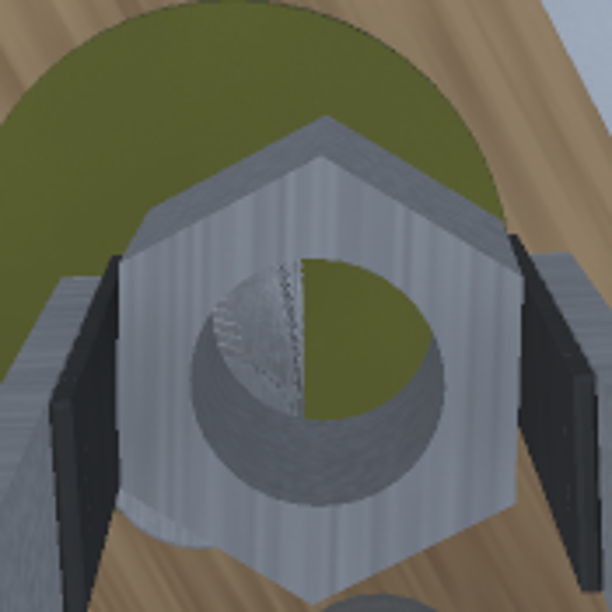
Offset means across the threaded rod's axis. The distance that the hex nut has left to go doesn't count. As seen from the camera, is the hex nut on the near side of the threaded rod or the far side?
near
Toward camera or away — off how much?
14 mm toward the camera.
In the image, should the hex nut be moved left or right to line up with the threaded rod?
Left
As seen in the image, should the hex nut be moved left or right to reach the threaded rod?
Left
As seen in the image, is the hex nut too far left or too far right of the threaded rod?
Too far right
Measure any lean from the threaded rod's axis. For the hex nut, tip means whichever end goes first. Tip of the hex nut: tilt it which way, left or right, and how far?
2.8° to the left
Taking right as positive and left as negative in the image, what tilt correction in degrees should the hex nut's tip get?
-2.8°
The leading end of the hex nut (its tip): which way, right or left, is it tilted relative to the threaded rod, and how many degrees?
Right, 2.8°
